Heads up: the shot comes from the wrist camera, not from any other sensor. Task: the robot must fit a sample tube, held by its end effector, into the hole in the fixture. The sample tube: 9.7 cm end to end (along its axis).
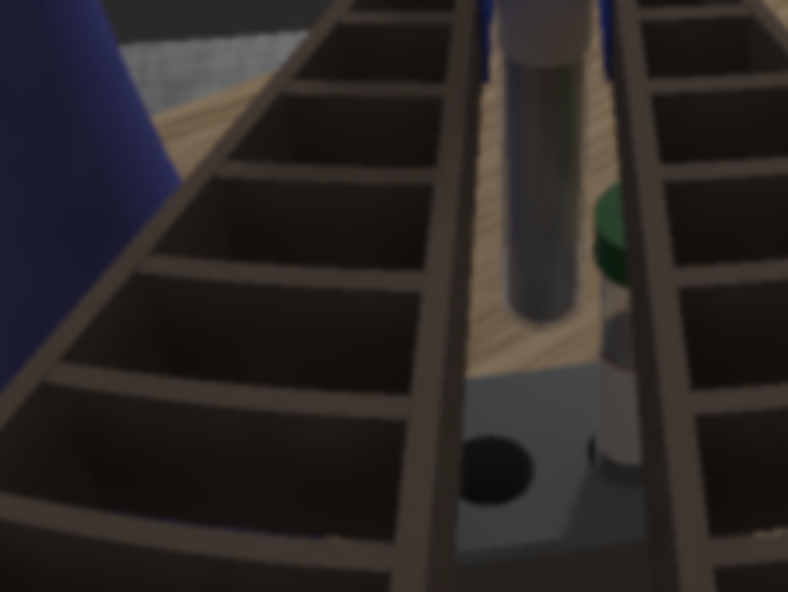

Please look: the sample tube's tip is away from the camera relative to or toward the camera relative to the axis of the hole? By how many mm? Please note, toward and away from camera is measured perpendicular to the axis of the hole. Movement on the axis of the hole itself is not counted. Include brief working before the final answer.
Tip at (542, 304), hole at (489, 470)
Gap along the axis ≈ 25.3 mm
Pushed straight in, it lands at (543, 402)
Its miss has a component of 65.1 px away from the camera
Scale that way ≈ 5.22 px/mm
Offset = 65.1 / 5.22 = 12.5 mm
=> 12.5 mm away
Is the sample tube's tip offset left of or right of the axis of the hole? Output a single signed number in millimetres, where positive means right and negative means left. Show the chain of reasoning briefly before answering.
Tip at (542, 304), hole at (489, 470)
Gap along the axis ≈ 25.3 mm
Pushed straight in, it lands at (543, 402)
Its miss has a component of 57.8 px right
Scale that way ≈ 6.7 px/mm
Offset = 57.8 / 6.7 = 8.6 mm
=> 8.6
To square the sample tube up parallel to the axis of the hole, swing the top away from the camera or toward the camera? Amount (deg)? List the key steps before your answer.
If it were straight, the sample tube would be seen about 39° from end-on
It's seen about 40° from end-on
Its top leans 40 - 39 = 1° away from the camera, so its tip points toward the camera
=> 1 degree toward
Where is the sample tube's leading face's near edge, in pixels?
(544, 331)
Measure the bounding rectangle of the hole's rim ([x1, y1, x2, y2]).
[444, 435, 534, 506]
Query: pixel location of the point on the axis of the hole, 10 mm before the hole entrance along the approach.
(486, 436)
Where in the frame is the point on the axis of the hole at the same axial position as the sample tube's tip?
(481, 376)
